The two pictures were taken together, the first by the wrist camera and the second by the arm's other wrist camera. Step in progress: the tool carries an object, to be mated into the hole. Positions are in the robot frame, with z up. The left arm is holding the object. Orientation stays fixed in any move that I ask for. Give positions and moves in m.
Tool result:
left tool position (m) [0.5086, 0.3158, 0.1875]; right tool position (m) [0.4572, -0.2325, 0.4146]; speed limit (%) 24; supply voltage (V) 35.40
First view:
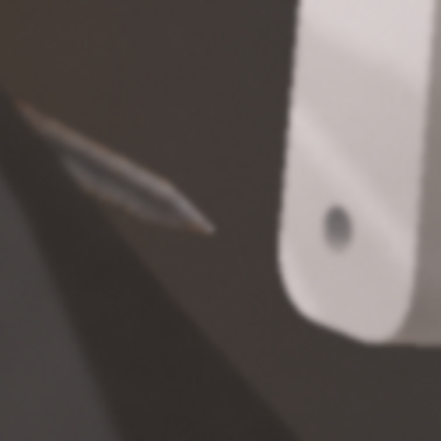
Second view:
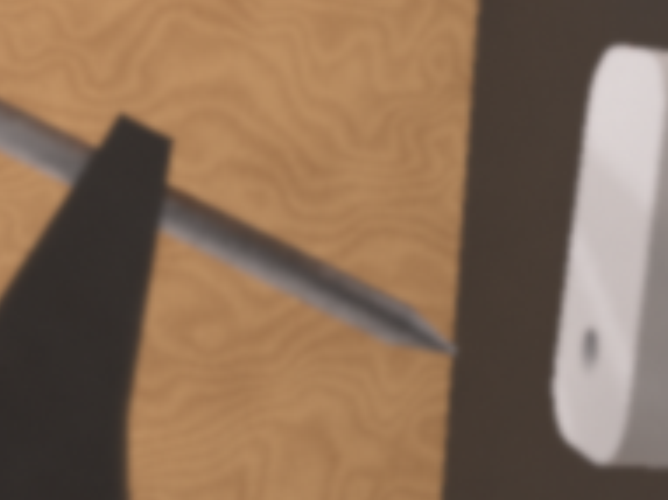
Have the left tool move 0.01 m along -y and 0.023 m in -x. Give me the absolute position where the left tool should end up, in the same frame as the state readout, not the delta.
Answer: [0.4856, 0.3058, 0.1875]
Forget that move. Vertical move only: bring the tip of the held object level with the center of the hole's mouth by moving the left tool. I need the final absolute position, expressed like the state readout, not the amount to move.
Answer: [0.5086, 0.3158, 0.1763]
